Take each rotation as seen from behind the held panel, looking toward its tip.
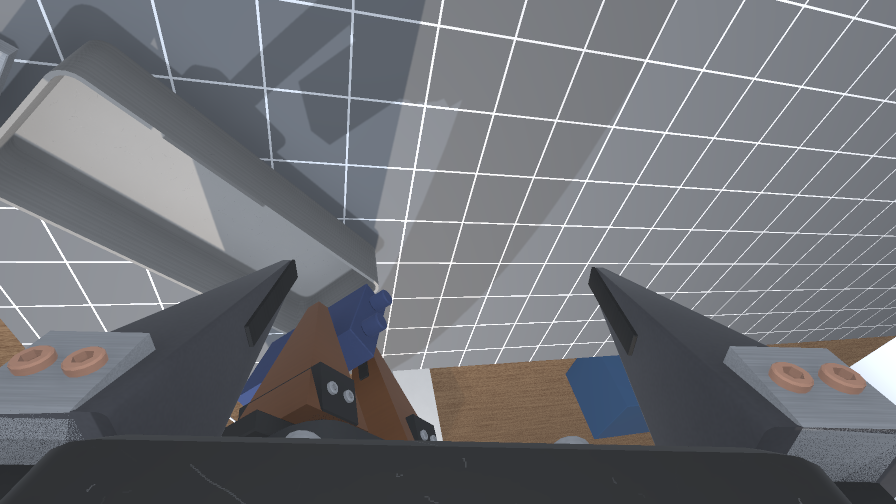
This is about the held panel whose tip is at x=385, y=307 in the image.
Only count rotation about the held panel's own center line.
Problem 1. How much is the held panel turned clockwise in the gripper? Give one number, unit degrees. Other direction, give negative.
-25
